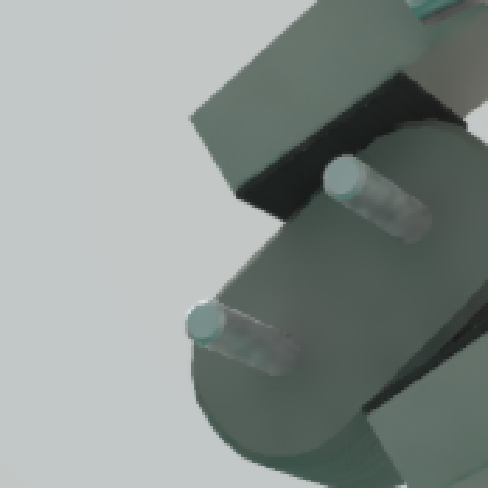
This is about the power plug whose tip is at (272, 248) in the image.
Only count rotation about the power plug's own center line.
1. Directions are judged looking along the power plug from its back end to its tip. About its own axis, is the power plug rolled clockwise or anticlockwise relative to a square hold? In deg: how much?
11° clockwise
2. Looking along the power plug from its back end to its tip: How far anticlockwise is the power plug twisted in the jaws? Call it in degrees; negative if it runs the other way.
-11
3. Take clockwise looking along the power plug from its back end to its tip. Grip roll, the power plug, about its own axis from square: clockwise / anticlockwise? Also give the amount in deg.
11° clockwise
